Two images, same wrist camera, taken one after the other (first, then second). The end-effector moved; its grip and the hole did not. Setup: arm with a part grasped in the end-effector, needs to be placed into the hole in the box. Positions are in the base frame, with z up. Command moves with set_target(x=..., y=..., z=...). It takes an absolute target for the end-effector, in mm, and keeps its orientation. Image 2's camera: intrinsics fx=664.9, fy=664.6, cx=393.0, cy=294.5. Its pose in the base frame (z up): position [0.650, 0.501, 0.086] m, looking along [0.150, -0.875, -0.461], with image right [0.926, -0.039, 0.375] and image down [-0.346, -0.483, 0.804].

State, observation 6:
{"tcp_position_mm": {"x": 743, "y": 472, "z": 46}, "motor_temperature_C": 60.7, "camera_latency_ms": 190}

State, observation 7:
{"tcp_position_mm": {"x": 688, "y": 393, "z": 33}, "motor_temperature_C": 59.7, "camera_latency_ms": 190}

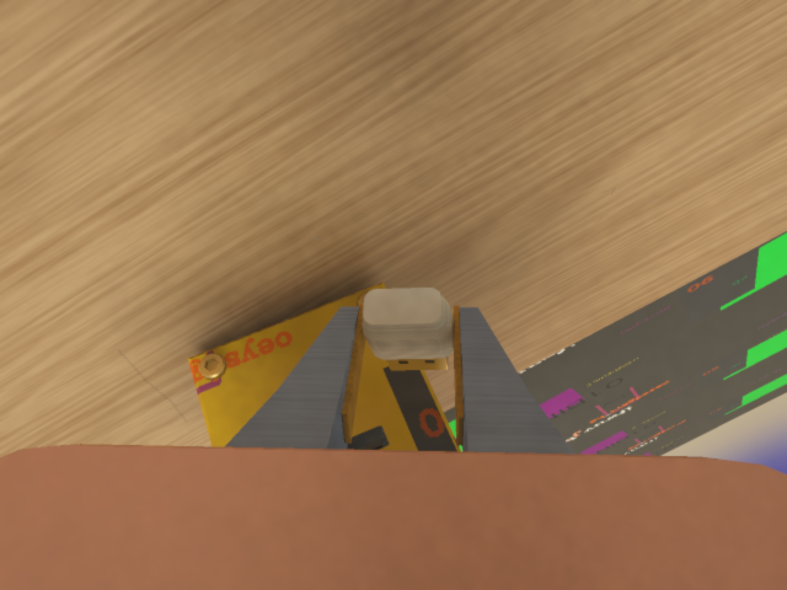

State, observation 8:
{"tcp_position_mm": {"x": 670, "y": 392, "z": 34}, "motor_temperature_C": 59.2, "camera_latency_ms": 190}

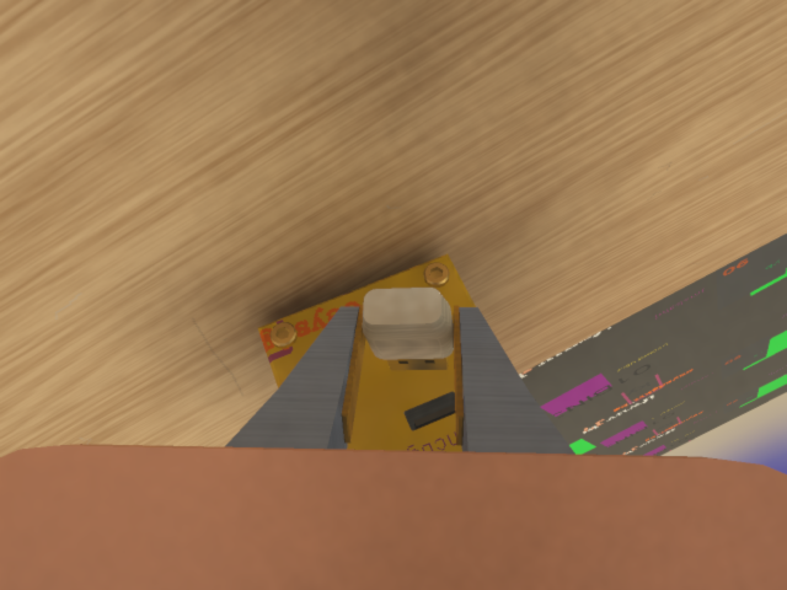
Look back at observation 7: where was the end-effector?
{"x": 688, "y": 393, "z": 33}
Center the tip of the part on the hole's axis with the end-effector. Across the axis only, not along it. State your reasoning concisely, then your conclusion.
Now at {"x": 670, "y": 392, "z": 34}
Move by {"x": 0, "y": 0, "z": 6}
x: 670 + 0 = 670
y: 392 + 0 = 392
z: 34 + 6 = 40
So: set_target(x=670, y=392, z=40)
